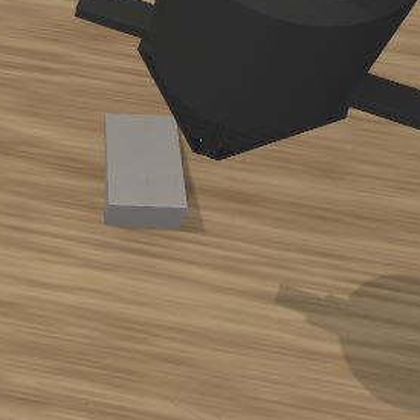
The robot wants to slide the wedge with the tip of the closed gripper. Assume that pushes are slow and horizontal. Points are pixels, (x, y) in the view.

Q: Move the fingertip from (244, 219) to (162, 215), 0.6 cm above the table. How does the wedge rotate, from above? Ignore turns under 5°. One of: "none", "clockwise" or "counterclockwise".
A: clockwise
